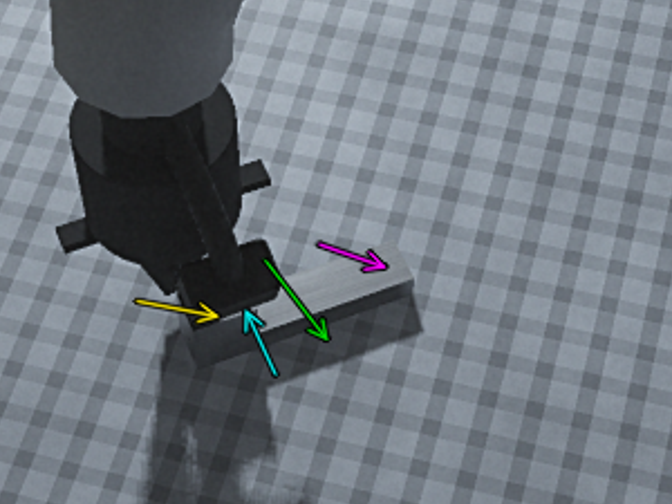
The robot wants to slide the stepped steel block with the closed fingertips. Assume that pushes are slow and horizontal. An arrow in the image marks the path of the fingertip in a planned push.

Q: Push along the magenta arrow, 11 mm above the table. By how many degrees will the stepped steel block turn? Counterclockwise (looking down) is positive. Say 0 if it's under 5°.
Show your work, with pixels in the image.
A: The push goes from (319, 244) to (383, 266).
In the image, it goes mostly right.
The center of mass is at (273, 306).
The push's line passes above the center of mass.
Pushing right, above the center of mass, turns it clockwise.
Answer: -12
